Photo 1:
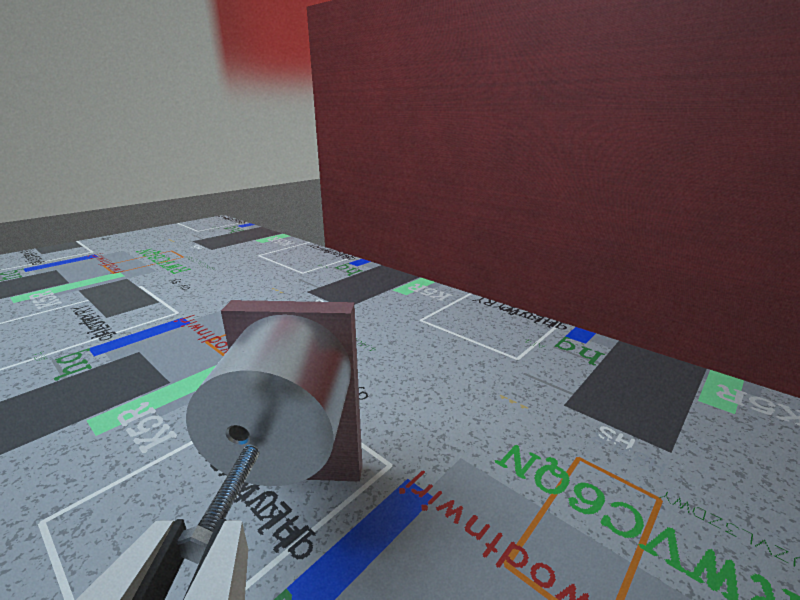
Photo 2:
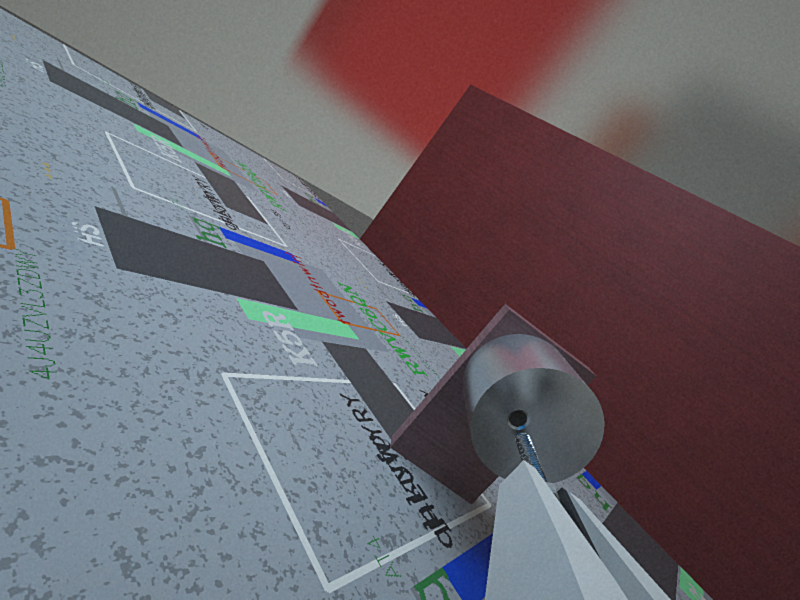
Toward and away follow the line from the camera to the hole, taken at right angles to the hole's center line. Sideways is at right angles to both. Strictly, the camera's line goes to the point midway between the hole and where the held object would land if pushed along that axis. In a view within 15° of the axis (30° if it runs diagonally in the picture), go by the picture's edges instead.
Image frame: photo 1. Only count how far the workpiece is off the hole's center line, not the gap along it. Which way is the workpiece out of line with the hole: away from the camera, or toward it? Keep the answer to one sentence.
It is out of line away from the camera.
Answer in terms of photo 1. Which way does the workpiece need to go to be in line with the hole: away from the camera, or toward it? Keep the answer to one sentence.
It needs to go toward the camera.
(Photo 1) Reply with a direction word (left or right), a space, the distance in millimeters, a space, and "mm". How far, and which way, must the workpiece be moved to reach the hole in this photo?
left 6.8 mm
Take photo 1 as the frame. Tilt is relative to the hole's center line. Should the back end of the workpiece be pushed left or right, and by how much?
Right, 3°
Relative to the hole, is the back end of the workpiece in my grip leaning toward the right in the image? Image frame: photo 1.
No
